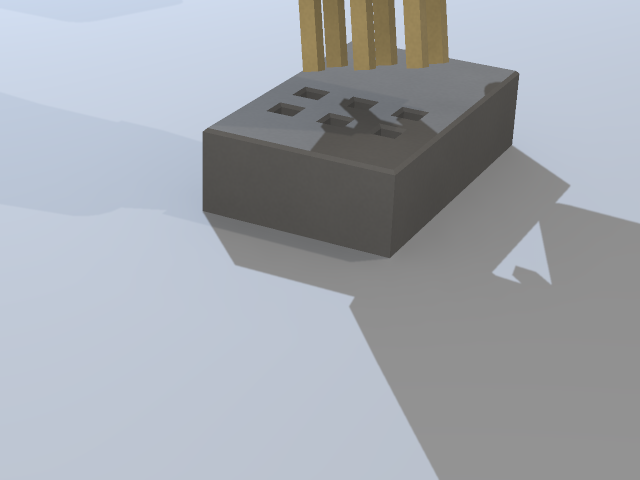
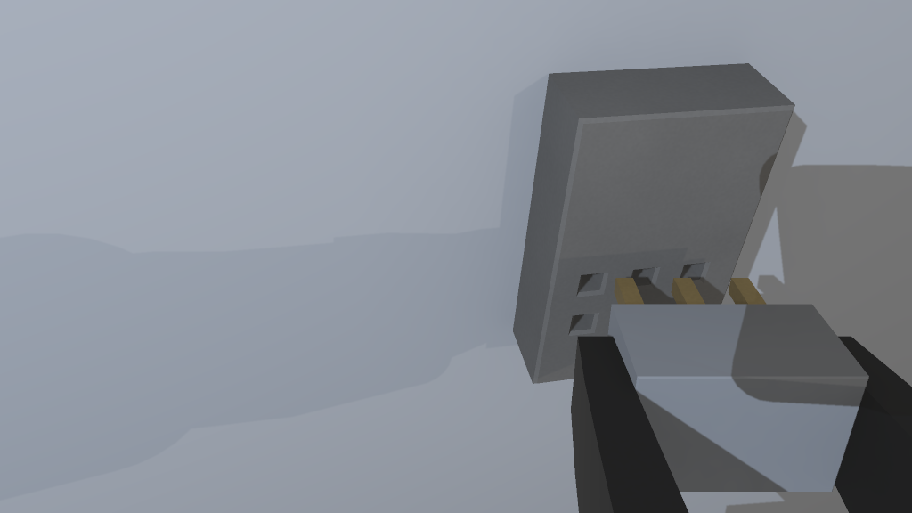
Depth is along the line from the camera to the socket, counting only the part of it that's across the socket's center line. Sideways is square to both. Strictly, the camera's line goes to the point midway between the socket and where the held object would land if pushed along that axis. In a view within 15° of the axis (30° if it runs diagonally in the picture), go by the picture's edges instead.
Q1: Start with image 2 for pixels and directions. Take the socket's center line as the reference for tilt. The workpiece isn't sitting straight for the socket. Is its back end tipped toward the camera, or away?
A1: Toward
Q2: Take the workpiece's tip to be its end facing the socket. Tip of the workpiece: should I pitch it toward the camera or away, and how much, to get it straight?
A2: Toward, 16°
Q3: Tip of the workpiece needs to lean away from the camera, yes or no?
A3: No
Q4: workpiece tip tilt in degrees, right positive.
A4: 4
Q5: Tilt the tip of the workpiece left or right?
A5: Left
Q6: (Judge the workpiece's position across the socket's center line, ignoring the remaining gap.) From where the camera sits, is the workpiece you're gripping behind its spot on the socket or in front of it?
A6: In front
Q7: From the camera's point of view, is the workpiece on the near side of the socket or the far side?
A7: The near side.
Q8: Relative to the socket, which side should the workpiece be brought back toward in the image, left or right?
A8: Left
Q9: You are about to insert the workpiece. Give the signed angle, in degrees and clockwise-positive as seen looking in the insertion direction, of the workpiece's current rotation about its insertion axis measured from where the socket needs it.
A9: -2°
